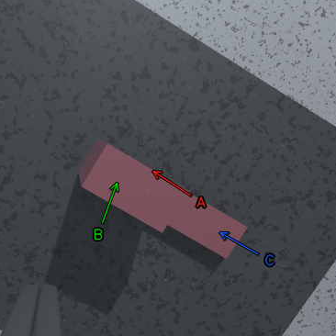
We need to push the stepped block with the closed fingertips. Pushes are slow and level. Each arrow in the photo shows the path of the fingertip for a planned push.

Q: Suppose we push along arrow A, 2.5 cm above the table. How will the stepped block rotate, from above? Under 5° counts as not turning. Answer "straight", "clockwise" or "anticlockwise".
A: anticlockwise
